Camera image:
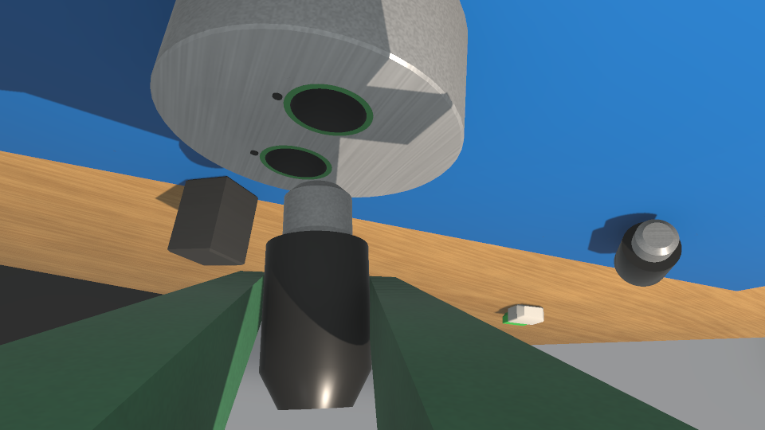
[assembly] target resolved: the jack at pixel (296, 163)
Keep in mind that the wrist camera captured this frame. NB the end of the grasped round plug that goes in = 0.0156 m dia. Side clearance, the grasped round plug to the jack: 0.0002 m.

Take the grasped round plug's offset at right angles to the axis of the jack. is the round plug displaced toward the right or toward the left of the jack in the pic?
toward the right

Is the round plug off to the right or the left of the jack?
It's off to the right.

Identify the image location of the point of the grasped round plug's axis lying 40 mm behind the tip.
(316, 369)

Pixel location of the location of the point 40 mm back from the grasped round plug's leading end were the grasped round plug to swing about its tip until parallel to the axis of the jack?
(290, 369)

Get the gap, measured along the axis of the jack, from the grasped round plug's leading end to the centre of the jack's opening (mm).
11 mm

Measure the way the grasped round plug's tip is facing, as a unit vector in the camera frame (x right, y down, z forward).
[-0.04, -0.93, 0.36]

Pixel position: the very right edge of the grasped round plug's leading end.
(341, 191)

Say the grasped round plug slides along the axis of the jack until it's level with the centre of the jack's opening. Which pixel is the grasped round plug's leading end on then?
(324, 150)

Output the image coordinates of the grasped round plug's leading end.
(318, 190)

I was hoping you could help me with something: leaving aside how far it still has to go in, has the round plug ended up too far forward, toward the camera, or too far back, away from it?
forward

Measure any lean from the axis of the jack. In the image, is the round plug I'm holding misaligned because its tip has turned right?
No

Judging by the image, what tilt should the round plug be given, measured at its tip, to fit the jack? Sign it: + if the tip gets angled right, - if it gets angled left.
7°
